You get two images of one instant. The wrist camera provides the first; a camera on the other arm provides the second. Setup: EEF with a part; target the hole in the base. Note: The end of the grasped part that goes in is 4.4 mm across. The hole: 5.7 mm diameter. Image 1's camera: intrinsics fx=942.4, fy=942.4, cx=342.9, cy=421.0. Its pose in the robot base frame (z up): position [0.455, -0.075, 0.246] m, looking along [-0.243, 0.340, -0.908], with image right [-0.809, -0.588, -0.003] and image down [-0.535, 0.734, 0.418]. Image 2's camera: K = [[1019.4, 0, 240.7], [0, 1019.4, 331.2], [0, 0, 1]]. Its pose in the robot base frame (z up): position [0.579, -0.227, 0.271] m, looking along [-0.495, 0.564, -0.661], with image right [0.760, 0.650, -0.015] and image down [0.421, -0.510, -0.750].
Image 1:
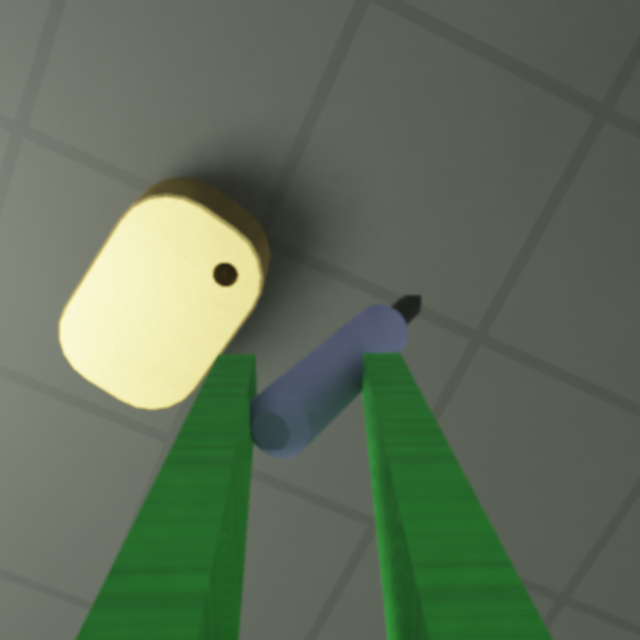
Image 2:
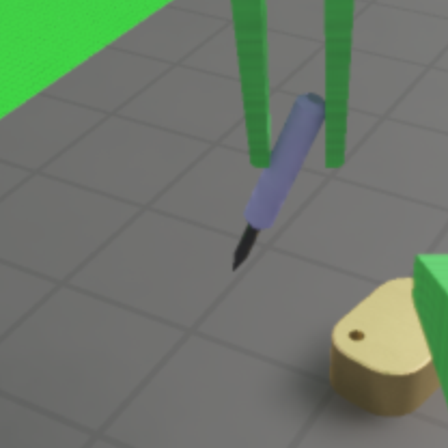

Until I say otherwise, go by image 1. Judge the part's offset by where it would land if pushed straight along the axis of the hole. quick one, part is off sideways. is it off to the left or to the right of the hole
to the right
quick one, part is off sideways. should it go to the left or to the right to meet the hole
to the left
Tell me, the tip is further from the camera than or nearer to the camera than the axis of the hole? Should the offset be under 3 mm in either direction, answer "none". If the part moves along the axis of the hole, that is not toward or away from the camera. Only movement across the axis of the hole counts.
Nearer
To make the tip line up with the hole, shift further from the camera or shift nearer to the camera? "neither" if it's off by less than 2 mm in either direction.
Further
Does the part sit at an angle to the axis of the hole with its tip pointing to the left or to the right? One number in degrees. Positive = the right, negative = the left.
21
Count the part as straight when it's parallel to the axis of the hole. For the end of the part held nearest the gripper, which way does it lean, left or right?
left
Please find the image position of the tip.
(420, 296)
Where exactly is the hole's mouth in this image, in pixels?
(225, 274)
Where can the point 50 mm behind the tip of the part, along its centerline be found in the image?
(314, 391)
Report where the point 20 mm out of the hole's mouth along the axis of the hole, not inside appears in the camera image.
(213, 303)
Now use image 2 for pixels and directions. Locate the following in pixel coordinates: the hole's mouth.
(356, 335)
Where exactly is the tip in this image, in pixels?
(233, 270)
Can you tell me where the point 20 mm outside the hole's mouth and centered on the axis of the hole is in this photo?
(360, 288)
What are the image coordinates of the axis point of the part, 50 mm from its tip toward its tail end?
(294, 141)
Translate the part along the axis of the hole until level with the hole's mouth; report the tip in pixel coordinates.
(235, 338)
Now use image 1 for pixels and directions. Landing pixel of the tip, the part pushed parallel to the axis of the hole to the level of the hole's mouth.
(410, 257)
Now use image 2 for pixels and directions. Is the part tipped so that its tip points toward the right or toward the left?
Its tip points toward the left.
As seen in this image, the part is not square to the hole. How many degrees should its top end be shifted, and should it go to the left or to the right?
21 degrees, to the left
